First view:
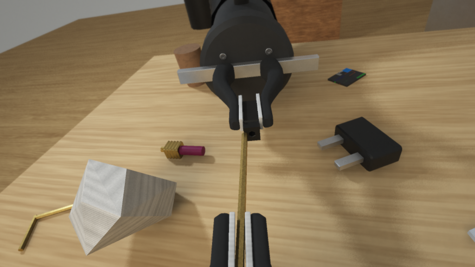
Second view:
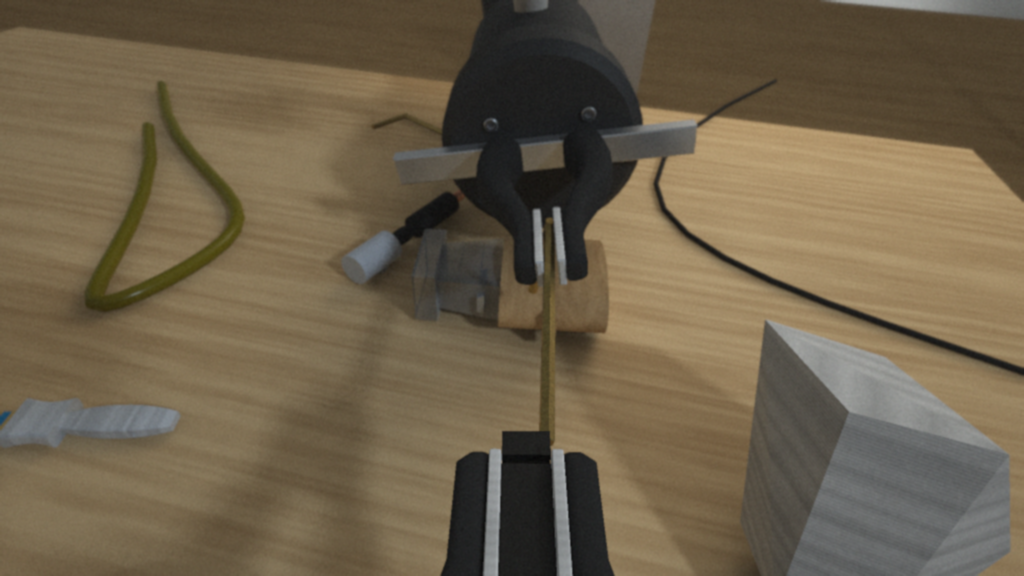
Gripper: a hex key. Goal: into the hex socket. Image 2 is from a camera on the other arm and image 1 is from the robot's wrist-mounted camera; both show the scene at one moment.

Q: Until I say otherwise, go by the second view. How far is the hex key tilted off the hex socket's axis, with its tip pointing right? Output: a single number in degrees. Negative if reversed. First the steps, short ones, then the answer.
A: Tip at (546, 442)
50 mm back along its center line: (549, 275)
If it were straight, that would be at (539, 275)
The difference has a component of 9.7 px right
At about 3.88 px/mm, that's 9.7 / 3.88 = 2.5 mm
Its tail end leans asin(2.5 / 50) = 3° that way, so its tip points left
So: -3
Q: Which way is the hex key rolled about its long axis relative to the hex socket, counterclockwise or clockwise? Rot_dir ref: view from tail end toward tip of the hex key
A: Counterclockwise
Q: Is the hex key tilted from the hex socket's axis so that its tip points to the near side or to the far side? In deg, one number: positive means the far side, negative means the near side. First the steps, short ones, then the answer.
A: Tip at (546, 442)
50 mm back along its center line: (549, 275)
If it were straight, that would be at (539, 275)
The difference has a component of 0.1 px to the far side
At about 3.03 px/mm, that's 0.1 / 3.03 = 0.0 mm
Its tail end leans asin(0.0 / 50) = 0° that way
So: 0
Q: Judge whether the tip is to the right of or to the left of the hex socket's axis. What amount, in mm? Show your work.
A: Tip at (546, 442), hex socket at (525, 445)
Gap along the axis ≈ 0.2 mm
Pushed straight in, it lands at (546, 443)
Its miss has a component of 21.1 px right
Scale that way ≈ 5.36 px/mm
Offset = 21.1 / 5.36 = 3.9 mm
So: 3.9 mm right
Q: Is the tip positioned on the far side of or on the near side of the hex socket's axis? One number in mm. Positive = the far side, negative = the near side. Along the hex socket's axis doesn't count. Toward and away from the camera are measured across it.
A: -0.6
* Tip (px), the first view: (244, 134)
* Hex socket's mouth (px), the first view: (252, 134)
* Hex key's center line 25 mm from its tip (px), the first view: (243, 168)
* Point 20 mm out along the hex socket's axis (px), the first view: (254, 160)
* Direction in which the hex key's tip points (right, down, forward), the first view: [0.05, -0.63, 0.77]
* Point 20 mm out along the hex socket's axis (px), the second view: (525, 365)
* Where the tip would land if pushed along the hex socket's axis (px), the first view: (244, 133)
